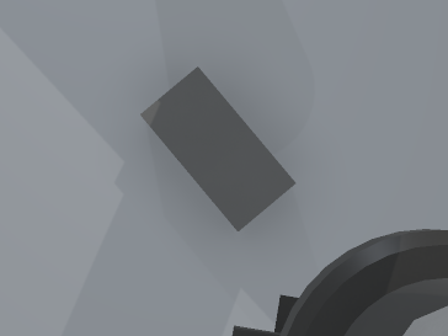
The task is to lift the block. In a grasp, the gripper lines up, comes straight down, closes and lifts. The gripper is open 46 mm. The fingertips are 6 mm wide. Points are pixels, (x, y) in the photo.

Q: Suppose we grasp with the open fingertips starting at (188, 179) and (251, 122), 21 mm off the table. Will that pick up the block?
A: Yes.
